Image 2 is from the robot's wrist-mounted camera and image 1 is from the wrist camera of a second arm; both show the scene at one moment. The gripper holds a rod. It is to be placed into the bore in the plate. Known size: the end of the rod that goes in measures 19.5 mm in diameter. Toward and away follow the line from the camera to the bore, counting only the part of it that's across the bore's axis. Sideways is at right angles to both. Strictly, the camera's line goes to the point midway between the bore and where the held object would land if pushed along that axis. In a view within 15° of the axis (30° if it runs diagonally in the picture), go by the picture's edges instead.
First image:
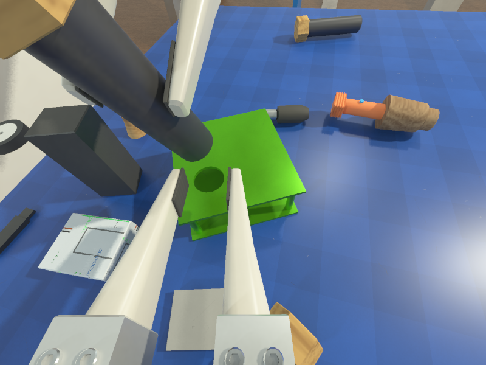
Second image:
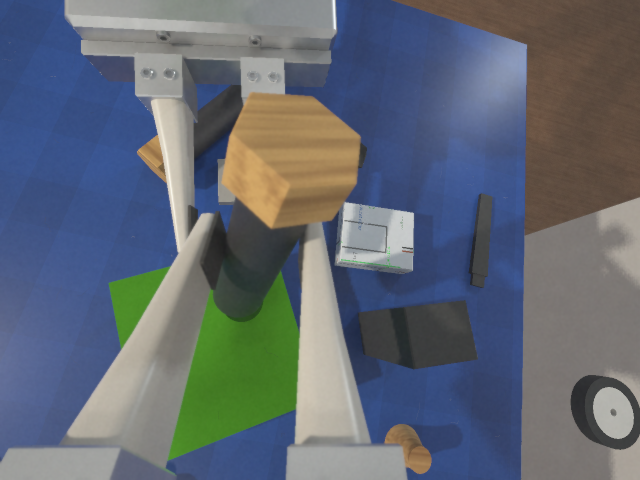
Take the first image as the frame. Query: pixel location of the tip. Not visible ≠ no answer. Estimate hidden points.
(196,145)
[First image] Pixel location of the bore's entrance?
(208,178)
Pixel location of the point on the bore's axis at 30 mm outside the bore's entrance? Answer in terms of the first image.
(197,147)
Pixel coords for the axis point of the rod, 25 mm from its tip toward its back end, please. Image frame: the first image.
(167,119)
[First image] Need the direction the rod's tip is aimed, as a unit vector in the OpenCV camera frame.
[0.26, 0.26, 0.93]
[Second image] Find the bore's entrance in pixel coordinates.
(242,300)
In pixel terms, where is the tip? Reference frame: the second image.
(238,294)
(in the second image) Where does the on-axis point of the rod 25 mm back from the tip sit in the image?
(249,266)
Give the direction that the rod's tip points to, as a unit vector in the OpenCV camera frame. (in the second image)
[-0.34, 0.52, 0.78]
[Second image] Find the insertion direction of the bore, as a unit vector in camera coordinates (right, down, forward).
[-0.17, 0.26, 0.95]
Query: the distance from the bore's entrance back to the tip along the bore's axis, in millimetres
31.9
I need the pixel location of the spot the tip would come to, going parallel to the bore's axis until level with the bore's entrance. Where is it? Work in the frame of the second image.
(242,300)
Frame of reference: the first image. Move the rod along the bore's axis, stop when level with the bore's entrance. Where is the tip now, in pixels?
(209,179)
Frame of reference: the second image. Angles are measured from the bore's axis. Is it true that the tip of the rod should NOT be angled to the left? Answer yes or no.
yes
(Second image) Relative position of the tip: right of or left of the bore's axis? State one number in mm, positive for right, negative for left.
-0.1
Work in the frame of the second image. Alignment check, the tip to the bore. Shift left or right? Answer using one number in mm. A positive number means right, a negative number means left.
0.1
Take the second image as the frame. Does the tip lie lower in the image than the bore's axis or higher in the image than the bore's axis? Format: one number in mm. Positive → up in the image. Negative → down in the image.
0.2
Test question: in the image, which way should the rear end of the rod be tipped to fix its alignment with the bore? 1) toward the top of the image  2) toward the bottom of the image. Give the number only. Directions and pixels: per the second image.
2
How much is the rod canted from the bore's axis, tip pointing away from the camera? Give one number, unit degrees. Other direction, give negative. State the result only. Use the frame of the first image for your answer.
12
